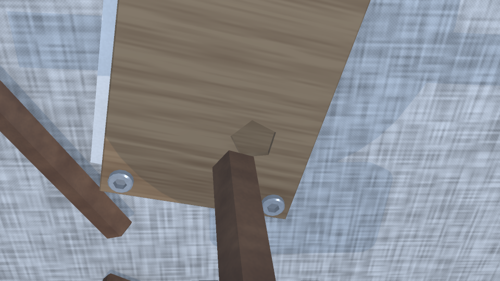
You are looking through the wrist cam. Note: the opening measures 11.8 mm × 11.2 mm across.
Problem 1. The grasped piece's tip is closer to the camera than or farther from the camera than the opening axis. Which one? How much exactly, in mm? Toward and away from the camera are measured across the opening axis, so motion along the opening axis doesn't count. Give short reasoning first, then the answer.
Tip at (234, 165), opening at (253, 140)
Gap along the axis ≈ 12.0 mm
Pushed straight in, it lands at (233, 137)
Its miss has a component of 4.1 px closer to the camera
Scale that way ≈ 3.23 px/mm
Offset = 4.1 / 3.23 = 1.3 mm
Answer: 1.3 mm closer

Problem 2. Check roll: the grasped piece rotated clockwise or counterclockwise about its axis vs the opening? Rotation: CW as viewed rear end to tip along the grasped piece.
Counterclockwise

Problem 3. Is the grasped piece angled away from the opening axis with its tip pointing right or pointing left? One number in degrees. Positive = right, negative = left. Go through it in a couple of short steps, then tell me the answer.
Tip at (234, 165)
20 mm back along its center line: (242, 227)
If it were straight, that would be at (236, 224)
The difference has a component of 4.9 px right
At about 4.98 px/mm, that's 4.9 / 4.98 = 1.0 mm
Its rear end leans asin(1.0 / 20) = 3° that way, so its tip points left
Answer: -3

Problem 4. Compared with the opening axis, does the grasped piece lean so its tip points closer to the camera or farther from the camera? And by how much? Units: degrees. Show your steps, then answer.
Tip at (234, 165)
20 mm back along its center line: (242, 227)
If it were straight, that would be at (236, 224)
The difference has a component of 3.5 px farther from the camera
At about 3.65 px/mm, that's 3.5 / 3.65 = 1.0 mm
Its rear end leans asin(1.0 / 20) = 3° that way, so its tip points closer to the camera
Answer: 3 degrees closer

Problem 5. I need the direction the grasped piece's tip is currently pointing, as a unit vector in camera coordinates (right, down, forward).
[-0.10, -0.59, 0.80]

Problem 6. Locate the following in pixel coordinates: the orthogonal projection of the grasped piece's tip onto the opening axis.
(256, 168)
